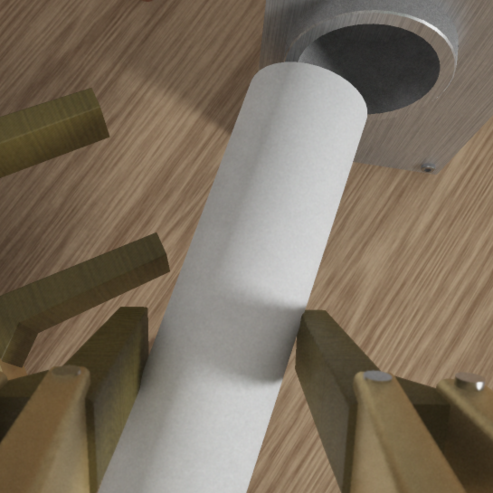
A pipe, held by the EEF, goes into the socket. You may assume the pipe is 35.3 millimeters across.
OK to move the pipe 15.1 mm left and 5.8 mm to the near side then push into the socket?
Not yet. That move goes the wrong way. Swing the pipe's rear end 9.6° right, pivoting on its tip. Move the pipe 15.1 mm right and 5.8 mm to the near side. Then slide it straight in.
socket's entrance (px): [365, 74]
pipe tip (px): [307, 105]
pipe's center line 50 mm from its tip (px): [252, 261]
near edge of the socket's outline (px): [376, 24]
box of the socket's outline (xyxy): [296, 24, 440, 113]
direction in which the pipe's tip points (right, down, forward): [0.33, -0.93, 0.17]
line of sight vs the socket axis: 54.1°
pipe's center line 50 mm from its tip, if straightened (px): [282, 268]
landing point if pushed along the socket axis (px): [310, 84]
